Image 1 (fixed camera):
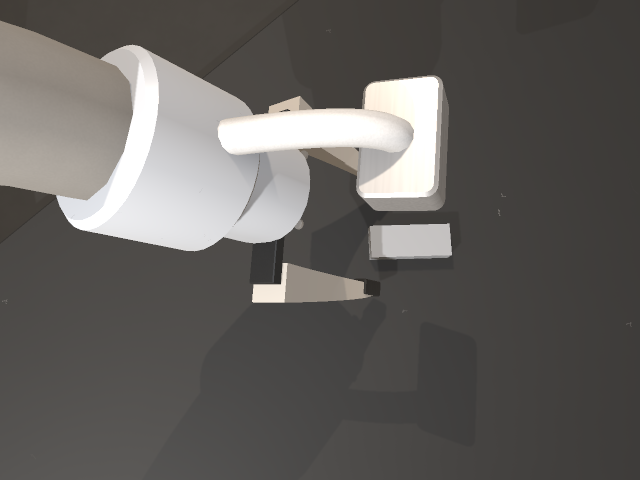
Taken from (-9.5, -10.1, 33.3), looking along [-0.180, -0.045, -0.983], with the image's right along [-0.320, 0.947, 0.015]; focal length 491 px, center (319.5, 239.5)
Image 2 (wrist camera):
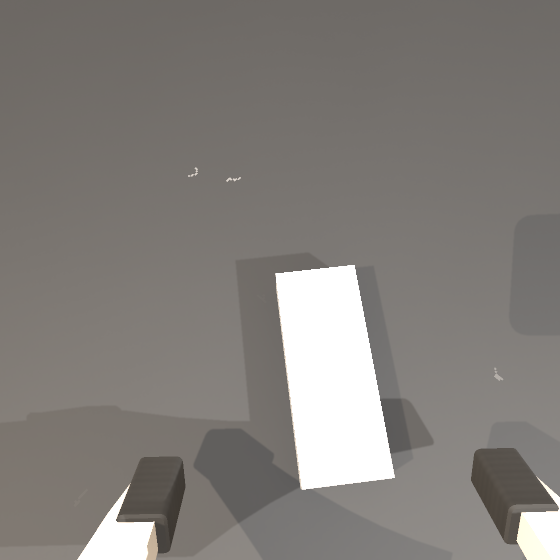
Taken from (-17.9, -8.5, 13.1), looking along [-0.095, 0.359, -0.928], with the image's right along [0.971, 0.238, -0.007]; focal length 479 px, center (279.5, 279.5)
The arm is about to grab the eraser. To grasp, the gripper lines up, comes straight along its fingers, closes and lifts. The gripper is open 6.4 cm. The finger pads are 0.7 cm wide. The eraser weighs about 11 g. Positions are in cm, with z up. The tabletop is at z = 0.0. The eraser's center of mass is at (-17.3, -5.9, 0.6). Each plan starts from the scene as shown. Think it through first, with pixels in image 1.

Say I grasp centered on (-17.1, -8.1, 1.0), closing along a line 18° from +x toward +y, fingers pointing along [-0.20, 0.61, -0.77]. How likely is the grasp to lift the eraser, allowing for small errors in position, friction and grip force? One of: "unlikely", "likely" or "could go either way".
Open fingertips: (377, 281) and (376, 188)
Their height above the table: 1.0 cm
Way in: clear.
The fingers overlap it by 0.4 cm from their tips.
Width at the pads: 2.1 cm
Once gripped, the pads press on it head-on.
Weight: about 11 g
Center of mass: (409, 242)
The pads can hold that.
Answer: likely

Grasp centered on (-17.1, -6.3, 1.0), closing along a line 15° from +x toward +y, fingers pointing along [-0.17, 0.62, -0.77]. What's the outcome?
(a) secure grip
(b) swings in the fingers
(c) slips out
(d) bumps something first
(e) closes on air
Open fingertips: (401, 290) and (403, 196)
Their height above the table: 1.0 cm
Way in: clear.
The fingers overlap it by 0.5 cm from their tips.
Width at the pads: 2.1 cm
Once gripped, the pads press on it about 5° from head-on.
Weight: about 11 g
Center of mass: (409, 242)
The pads can hold that.
Answer: a

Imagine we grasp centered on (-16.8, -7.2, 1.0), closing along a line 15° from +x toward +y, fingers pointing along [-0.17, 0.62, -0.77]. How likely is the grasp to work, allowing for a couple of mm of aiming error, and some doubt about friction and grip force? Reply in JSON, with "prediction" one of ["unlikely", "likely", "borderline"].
Open fingertips: (387, 289) and (390, 195)
Their height above the table: 1.0 cm
Way in: clear.
The fingers overlap it by 0.5 cm from their tips.
Width at the pads: 2.1 cm
Once gripped, the pads press on it about 5° from head-on.
Weight: about 11 g
Center of mass: (409, 242)
The pads can hold that.
Answer: {"prediction": "likely"}
